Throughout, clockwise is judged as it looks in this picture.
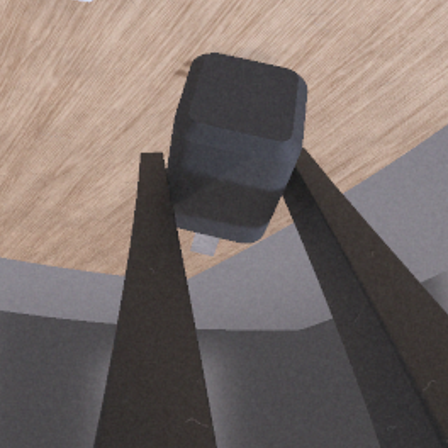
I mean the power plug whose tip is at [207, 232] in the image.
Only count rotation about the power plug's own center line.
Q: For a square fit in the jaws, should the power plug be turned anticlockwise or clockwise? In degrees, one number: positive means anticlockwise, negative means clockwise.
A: 19
